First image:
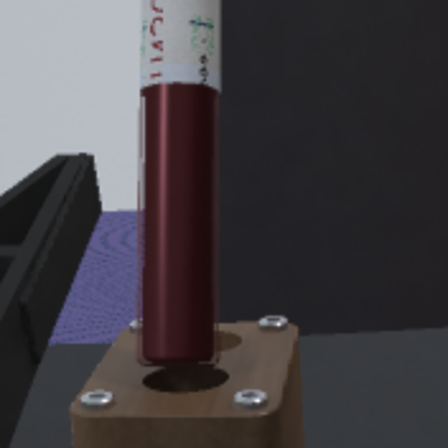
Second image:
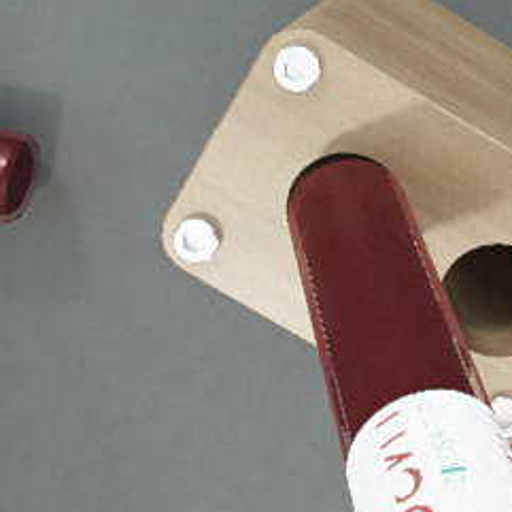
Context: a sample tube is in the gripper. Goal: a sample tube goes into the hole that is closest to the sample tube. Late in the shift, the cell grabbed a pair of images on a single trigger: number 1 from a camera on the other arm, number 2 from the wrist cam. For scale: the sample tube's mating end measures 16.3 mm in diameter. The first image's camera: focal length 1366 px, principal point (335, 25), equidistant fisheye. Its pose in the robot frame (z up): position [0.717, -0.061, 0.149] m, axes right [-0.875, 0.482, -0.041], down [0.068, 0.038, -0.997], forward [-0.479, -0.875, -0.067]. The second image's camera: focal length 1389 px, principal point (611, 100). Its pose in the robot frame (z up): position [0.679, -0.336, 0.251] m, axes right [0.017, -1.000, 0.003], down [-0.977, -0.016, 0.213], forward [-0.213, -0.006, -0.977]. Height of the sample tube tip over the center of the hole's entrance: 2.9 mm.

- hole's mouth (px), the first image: (185, 378)
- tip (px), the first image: (178, 365)
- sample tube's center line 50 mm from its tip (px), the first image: (179, 117)
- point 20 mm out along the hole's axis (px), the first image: (179, 280)
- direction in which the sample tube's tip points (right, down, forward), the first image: [0.02, 0.95, -0.31]
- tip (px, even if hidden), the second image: (346, 209)
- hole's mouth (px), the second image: (347, 212)
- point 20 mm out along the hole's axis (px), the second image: (317, 258)
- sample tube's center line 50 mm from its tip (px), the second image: (417, 427)
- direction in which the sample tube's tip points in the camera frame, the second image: [-0.31, -0.39, 0.86]
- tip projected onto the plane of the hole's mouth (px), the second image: (350, 203)
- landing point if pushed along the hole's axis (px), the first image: (179, 379)
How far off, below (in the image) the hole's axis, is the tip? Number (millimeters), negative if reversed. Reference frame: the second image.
-1
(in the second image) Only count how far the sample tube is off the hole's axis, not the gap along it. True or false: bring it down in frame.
True
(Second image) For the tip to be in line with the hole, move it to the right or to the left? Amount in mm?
left, 1 mm
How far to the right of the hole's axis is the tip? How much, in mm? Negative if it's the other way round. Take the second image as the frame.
1
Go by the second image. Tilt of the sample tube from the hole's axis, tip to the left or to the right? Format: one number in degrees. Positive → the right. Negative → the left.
-18.2
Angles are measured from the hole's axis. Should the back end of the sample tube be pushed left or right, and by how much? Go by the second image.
Left, 18.2°
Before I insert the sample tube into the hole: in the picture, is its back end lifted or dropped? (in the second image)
Dropped
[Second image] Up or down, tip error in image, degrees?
Up 11.6°
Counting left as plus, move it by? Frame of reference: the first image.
-1 mm
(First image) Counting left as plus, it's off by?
1 mm
